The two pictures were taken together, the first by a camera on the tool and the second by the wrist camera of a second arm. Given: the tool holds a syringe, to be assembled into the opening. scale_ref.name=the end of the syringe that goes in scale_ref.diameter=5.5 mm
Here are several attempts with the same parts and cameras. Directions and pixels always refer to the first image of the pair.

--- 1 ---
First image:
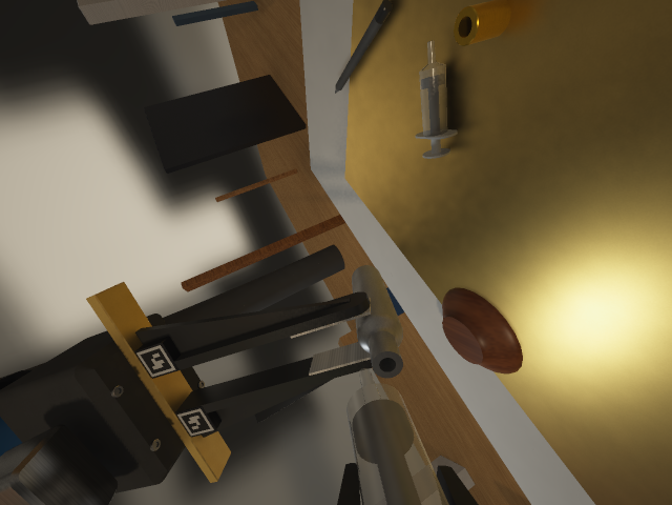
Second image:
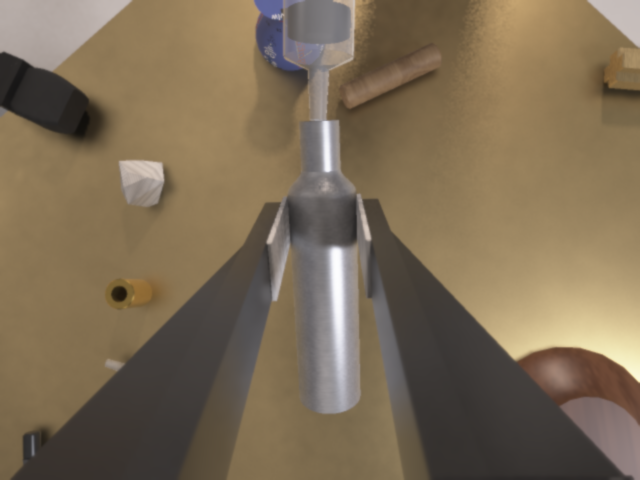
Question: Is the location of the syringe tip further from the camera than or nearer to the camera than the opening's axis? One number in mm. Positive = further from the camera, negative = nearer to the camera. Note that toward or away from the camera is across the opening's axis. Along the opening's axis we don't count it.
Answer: 2
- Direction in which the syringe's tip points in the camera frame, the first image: [-0.10, -0.26, 0.96]

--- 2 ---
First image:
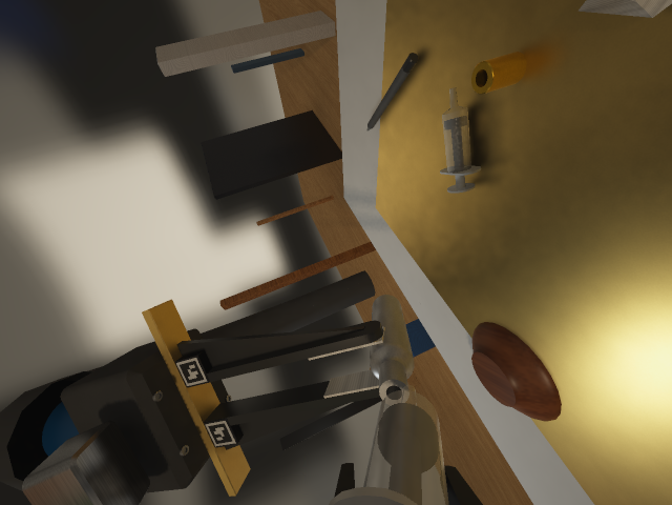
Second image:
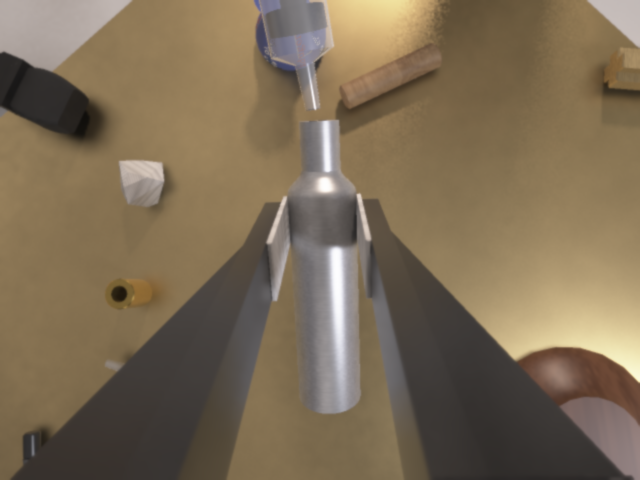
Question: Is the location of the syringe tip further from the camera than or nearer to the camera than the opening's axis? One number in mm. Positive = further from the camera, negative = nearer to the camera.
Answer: -3
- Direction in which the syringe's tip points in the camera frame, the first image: [0.28, -0.06, 0.96]

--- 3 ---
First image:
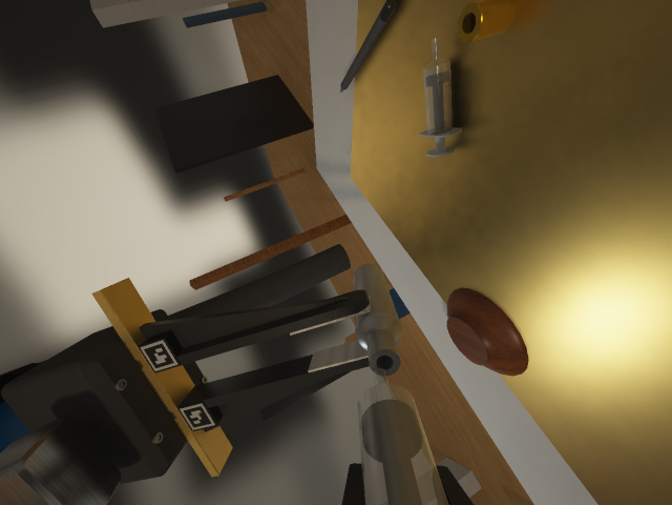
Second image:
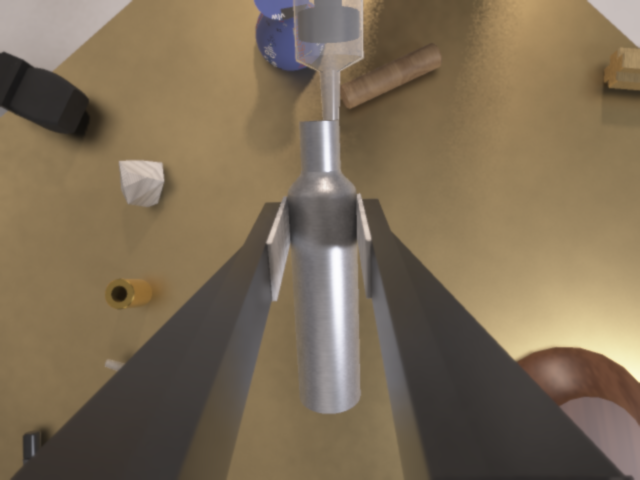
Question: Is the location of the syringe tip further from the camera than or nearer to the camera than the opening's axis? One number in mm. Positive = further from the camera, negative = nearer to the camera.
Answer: 4
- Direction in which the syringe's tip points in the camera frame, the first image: [0.02, -0.26, 0.97]
